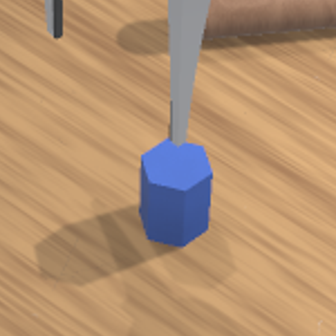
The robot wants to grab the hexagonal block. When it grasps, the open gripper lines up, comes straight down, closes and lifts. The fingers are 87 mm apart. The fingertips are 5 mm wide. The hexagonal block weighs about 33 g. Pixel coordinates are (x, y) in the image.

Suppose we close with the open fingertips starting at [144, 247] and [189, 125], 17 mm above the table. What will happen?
It's held firmly, and lifts cleanly.
